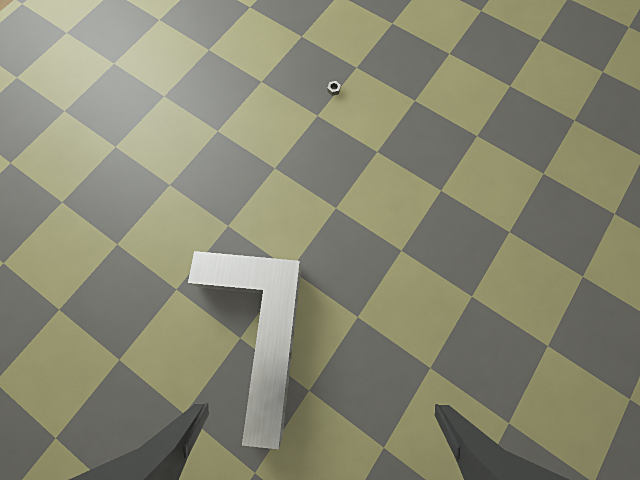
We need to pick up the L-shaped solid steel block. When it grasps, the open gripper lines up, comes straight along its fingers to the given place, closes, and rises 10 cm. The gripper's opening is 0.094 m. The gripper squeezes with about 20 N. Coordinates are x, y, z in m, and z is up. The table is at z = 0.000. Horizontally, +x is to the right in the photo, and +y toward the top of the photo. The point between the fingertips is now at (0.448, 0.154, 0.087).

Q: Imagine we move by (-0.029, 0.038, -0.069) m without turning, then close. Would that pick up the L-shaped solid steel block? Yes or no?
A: Yes

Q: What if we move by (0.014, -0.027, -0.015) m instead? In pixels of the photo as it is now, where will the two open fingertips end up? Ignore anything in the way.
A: (245, 471) and (461, 472)

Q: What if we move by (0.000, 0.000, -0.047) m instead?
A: (235, 392) and (408, 393)
